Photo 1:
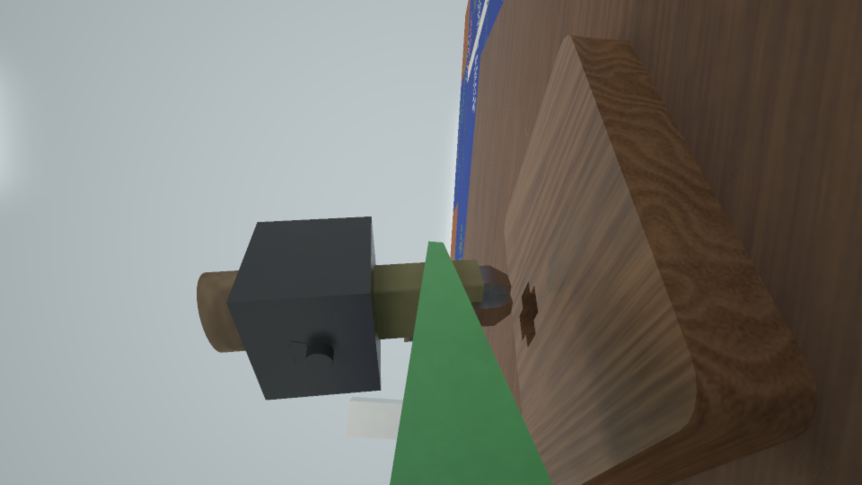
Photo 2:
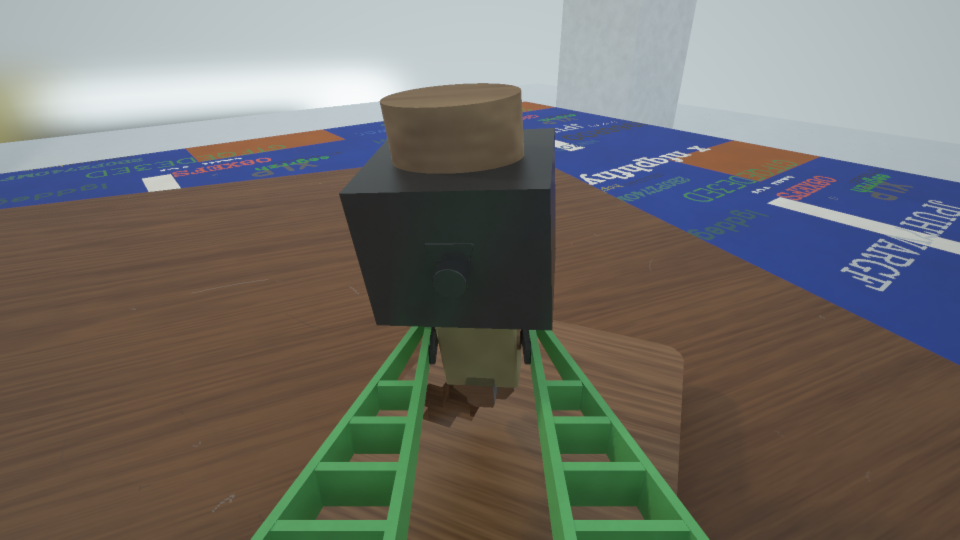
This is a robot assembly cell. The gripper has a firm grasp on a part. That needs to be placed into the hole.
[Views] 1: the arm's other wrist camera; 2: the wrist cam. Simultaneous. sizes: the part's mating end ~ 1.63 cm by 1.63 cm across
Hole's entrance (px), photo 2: (449, 401)
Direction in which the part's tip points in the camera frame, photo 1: [0.99, -0.06, 0.09]
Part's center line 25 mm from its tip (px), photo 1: (419, 300)
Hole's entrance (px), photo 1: (528, 314)
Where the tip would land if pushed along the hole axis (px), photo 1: (540, 296)
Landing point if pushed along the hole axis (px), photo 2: (487, 417)
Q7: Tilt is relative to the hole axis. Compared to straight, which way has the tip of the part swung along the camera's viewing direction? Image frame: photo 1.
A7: Away from the camera
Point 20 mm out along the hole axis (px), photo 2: (446, 347)
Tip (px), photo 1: (507, 294)
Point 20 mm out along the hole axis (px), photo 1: (463, 309)
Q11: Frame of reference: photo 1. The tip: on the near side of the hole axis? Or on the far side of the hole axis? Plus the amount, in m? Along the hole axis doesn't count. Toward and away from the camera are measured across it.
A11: 0.0117 m to the near side
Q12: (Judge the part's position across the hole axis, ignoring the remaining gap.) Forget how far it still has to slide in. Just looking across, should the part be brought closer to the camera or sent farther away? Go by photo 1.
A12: farther away
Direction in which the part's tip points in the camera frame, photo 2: [0.10, 0.82, 0.56]
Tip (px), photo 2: (487, 391)
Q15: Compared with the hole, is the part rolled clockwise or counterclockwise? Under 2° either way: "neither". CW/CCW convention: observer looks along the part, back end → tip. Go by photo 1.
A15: Counterclockwise
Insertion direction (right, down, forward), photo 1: [1.00, 0.08, 0.04]
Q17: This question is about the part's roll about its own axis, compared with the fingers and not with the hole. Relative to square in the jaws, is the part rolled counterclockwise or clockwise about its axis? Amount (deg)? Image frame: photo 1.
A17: 8.7° clockwise
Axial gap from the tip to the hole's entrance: 0.0095 m
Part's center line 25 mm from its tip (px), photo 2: (478, 322)
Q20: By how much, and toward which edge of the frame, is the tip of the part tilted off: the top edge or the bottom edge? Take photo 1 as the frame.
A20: 7.9° toward the top edge
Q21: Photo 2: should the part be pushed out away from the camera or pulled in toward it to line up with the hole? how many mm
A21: pushed out away from the camera, 6.7 mm
